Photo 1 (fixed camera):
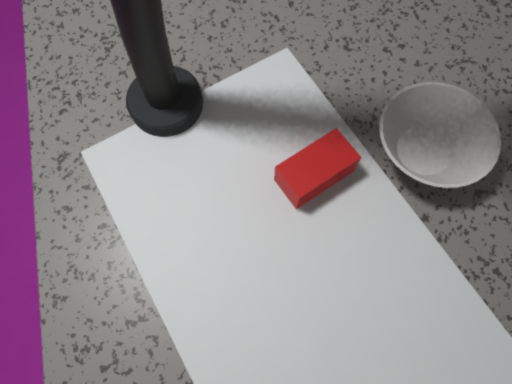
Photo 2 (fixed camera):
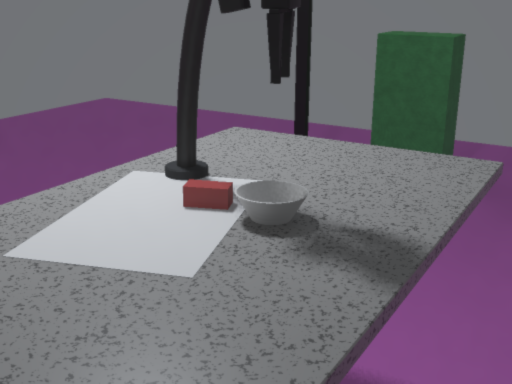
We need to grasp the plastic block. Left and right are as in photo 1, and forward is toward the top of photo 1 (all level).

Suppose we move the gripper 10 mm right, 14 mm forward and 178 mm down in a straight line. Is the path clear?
Yes
